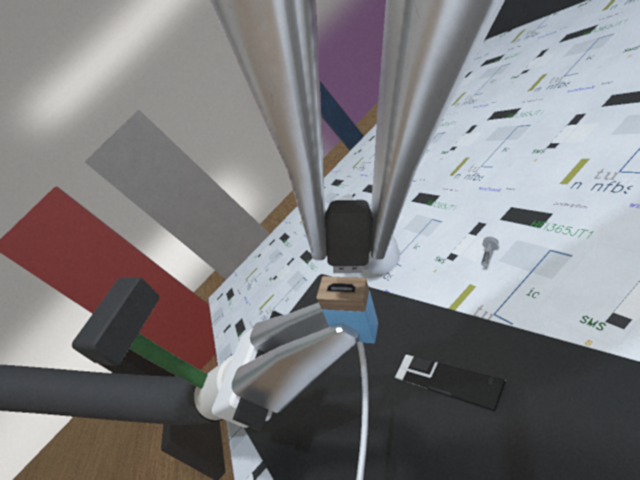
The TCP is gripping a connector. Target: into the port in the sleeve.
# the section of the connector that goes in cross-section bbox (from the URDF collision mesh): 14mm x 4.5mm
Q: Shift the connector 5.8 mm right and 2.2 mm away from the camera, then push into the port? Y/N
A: No. That move goes the wrong way. Swing the connector's back end 10 degrees left and 8 degrees away from the camera, pivoting on its leading end. Turn it 12 degrees clockwise, as seen from its back end. Shift the connector 5.8 mm left and 2.2 mm away from the camera. Then slide it straight in.
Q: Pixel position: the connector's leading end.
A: (347, 269)
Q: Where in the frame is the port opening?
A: (341, 287)
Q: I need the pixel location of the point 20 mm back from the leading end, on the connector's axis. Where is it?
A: (348, 244)
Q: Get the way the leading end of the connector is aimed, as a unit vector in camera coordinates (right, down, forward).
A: [0.04, 0.63, 0.77]
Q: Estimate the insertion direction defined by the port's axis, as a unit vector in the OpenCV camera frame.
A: [0.25, 0.69, 0.68]
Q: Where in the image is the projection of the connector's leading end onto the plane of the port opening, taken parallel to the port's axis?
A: (353, 287)
